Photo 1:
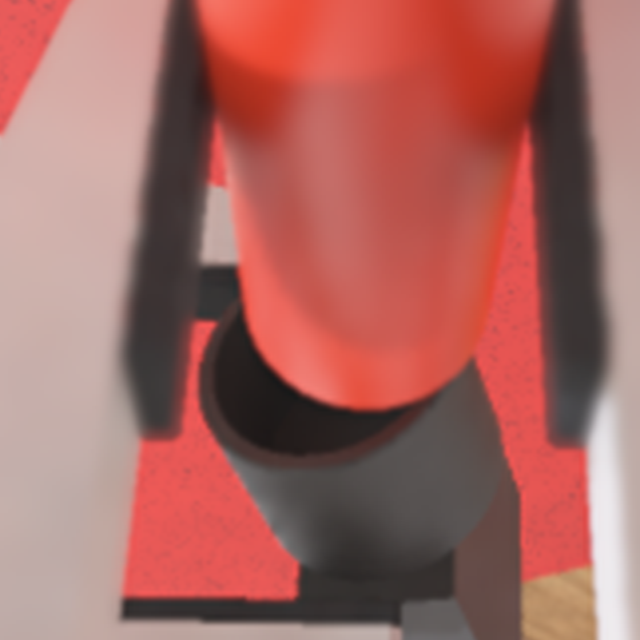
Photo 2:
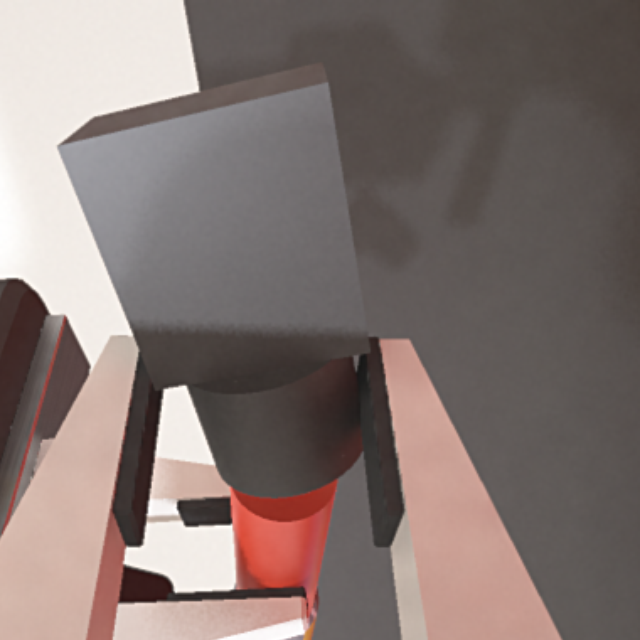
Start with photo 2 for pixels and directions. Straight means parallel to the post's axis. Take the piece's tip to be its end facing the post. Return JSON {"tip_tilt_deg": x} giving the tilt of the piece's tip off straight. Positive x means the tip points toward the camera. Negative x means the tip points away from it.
{"tip_tilt_deg": 16}
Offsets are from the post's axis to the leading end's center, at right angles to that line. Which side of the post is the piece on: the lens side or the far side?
the lens side
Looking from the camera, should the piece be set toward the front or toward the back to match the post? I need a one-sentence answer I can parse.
It should be set toward the back.
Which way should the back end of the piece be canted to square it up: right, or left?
It should be canted right.
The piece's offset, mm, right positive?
0.7 mm
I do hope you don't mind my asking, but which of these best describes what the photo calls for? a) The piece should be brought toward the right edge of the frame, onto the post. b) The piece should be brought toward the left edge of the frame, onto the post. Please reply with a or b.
b
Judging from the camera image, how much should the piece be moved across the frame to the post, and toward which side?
0.7 mm toward the left
